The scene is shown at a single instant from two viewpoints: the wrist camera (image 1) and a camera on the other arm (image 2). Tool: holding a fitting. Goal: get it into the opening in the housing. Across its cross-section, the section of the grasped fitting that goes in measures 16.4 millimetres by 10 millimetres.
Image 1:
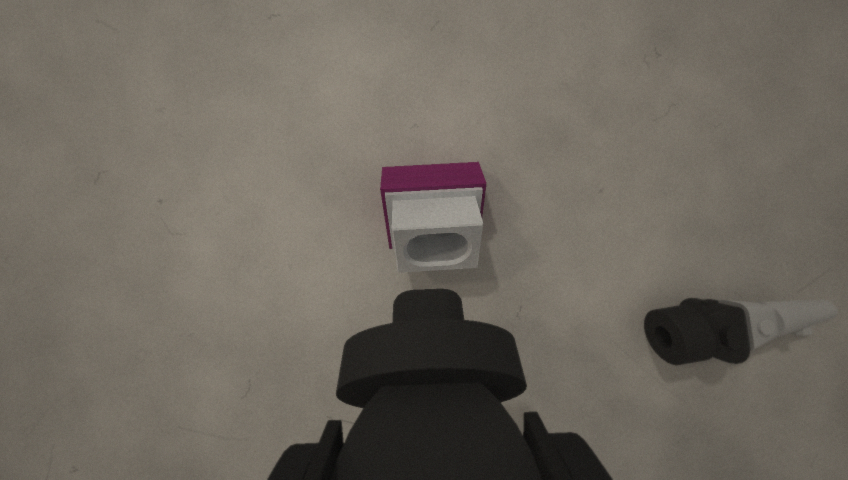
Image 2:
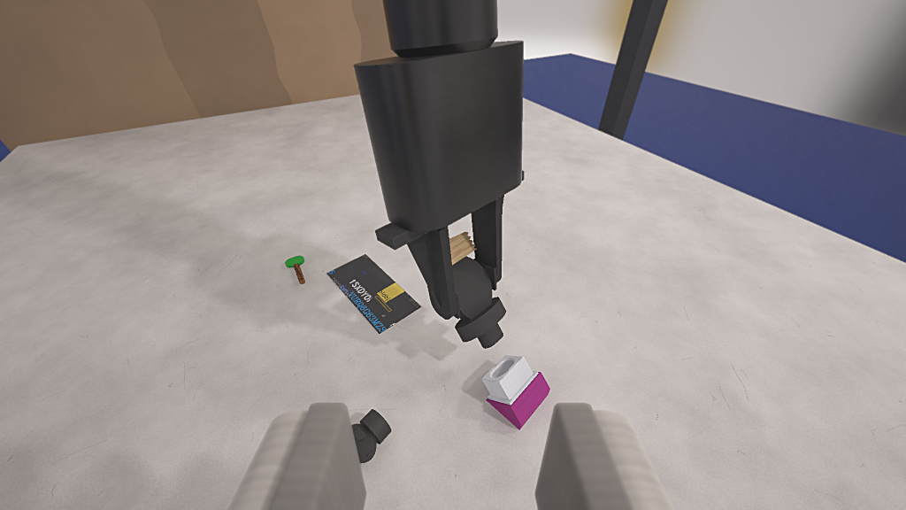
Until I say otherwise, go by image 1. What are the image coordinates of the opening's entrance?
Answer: (437,250)

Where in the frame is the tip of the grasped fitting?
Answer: (427,301)

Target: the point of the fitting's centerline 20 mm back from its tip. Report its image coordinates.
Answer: (431,387)

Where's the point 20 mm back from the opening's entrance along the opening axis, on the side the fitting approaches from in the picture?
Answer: (444,311)

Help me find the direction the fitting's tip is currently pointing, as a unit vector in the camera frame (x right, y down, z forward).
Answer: [-0.03, -0.69, 0.73]

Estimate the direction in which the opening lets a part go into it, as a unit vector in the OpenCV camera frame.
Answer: [-0.05, -0.69, 0.73]

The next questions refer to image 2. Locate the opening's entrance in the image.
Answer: (502,367)

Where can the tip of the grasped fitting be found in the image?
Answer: (493,341)

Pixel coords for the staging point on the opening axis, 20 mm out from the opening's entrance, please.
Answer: (486,340)

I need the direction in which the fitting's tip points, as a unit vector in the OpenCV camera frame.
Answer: [0.48, 0.88, 0.09]

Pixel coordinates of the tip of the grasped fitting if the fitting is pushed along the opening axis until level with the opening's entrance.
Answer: (506,363)

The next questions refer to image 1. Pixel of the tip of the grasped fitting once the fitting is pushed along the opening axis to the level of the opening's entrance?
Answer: (423,251)

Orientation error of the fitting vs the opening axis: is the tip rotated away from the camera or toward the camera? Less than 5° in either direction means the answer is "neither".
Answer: neither

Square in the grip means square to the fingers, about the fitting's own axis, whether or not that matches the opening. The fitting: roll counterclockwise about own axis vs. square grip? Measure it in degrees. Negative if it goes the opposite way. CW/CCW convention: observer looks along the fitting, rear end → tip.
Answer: 0.0

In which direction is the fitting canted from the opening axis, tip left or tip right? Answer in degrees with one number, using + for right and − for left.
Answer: 1.4

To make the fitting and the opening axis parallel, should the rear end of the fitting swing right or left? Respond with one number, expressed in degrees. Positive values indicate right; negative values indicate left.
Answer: 1.4
